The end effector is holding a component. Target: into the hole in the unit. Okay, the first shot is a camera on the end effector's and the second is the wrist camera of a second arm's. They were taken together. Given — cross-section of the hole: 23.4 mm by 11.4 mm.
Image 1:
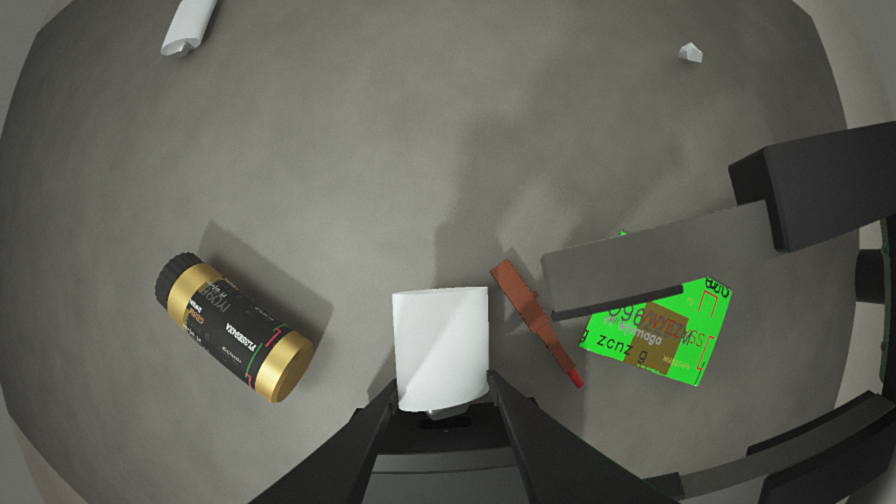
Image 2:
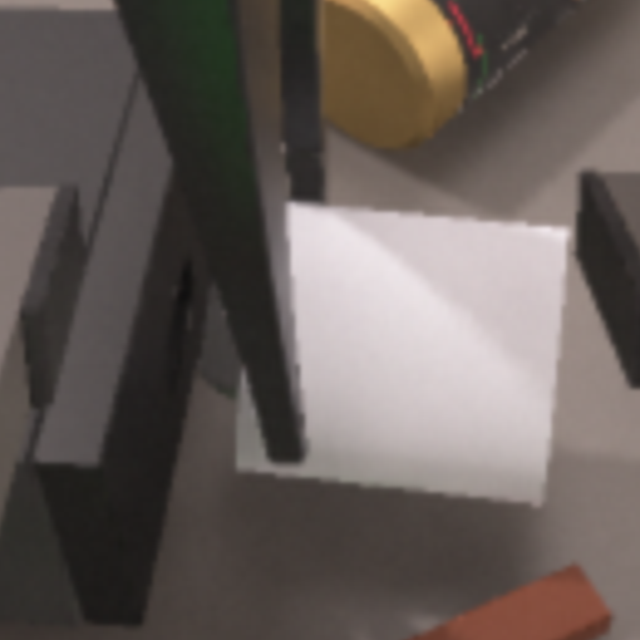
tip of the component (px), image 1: (446, 413)
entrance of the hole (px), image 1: (445, 422)
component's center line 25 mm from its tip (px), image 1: (445, 362)
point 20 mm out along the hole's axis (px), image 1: (442, 383)
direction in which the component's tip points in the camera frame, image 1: [0.03, 1.00, -0.02]
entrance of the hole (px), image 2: (180, 325)
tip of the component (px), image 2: (209, 327)
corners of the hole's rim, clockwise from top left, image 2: (188, 249), (195, 293), (171, 403), (163, 360)
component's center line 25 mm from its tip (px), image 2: (360, 343)
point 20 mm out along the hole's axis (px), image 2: (300, 332)
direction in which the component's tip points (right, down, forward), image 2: [-0.99, -0.10, 0.11]
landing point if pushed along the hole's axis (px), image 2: (178, 326)
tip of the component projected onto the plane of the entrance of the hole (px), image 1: (447, 422)
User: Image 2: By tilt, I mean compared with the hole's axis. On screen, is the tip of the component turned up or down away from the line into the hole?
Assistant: up
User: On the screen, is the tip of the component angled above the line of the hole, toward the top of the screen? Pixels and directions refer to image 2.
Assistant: Yes
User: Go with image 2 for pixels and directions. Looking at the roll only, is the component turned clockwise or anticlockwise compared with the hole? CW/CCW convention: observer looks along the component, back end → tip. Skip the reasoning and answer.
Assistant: anticlockwise
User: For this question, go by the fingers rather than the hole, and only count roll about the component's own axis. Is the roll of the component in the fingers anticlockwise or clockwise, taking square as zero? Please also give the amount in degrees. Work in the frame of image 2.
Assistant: anticlockwise, 30°
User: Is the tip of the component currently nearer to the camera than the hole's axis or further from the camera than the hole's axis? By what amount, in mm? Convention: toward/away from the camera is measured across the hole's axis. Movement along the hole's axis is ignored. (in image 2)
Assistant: nearer, 1.1 mm
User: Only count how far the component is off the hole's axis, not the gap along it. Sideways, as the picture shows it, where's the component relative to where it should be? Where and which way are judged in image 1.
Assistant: Too far right
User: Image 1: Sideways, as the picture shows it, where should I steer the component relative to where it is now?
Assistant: Further left
